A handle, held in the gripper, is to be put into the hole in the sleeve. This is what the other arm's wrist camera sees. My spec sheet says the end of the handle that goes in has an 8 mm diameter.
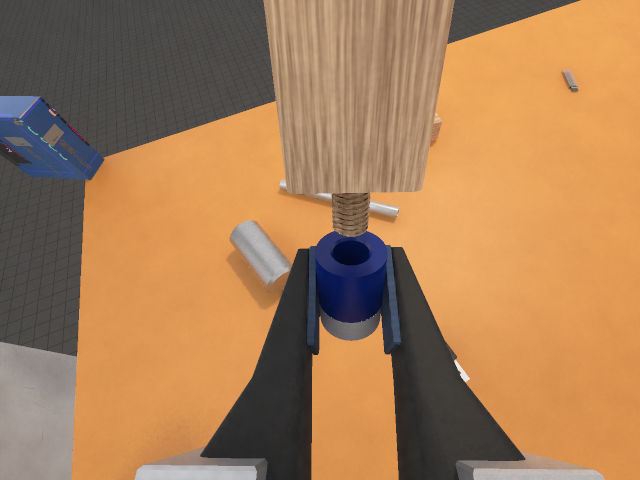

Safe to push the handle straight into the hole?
Yes. It's lined up and straight, so guide it straight in.
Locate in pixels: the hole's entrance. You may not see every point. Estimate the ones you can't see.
(351, 250)
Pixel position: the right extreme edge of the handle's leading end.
(368, 226)
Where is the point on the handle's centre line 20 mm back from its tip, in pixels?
(351, 136)
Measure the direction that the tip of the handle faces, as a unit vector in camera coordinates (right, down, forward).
[0.03, 0.78, 0.62]
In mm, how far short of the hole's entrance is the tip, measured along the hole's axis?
7.2 mm
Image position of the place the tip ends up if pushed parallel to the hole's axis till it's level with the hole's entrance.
(350, 250)
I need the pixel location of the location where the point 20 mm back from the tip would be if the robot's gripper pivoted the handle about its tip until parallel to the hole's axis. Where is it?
(351, 136)
